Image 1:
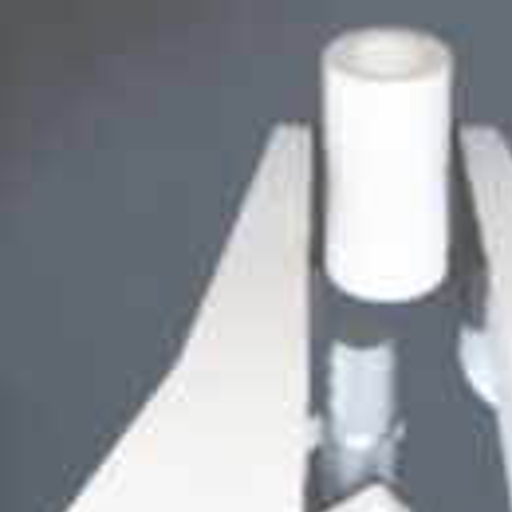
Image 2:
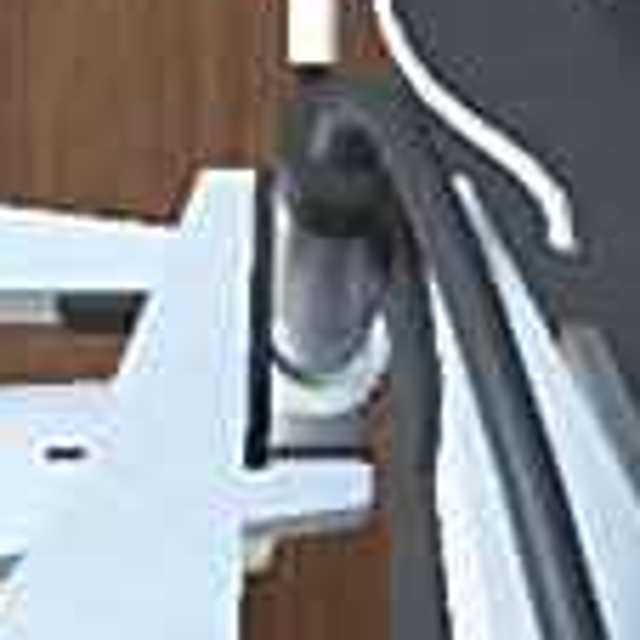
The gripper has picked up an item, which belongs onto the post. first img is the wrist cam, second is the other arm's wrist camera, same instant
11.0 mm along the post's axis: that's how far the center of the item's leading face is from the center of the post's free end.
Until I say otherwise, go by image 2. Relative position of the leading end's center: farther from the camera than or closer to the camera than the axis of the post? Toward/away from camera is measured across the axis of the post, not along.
farther
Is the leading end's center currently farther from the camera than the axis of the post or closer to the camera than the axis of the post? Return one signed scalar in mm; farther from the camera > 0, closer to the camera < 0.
3.1
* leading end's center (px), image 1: (386, 264)
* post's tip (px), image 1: (361, 332)
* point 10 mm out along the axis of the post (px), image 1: (363, 271)
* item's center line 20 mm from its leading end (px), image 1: (386, 133)
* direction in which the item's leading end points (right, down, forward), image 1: [0.02, 0.93, 0.37]
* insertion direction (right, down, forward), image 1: [-0.01, 0.93, 0.36]
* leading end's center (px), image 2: (316, 342)
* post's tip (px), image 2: (320, 336)
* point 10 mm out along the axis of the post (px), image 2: (316, 367)
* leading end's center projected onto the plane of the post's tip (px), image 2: (320, 307)
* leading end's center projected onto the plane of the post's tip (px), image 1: (384, 332)
